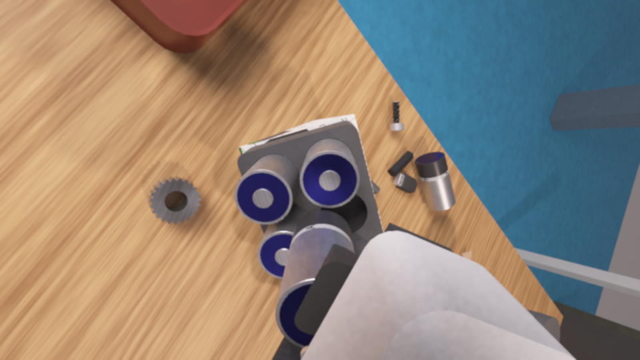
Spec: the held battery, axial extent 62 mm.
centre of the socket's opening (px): (343, 213)
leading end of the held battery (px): (322, 236)
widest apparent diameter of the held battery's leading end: 58 px
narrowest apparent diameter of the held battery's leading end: 52 px
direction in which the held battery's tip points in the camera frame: [0.02, -0.30, 0.95]
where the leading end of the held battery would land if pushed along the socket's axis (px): (323, 207)
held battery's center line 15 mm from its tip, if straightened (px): (321, 250)
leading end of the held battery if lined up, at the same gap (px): (347, 244)
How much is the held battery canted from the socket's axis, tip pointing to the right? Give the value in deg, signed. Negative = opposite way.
0
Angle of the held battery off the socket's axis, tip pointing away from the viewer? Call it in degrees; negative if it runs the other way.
0
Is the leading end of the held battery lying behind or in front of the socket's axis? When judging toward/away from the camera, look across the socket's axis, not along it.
in front
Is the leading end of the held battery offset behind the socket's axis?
no
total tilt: 0 degrees
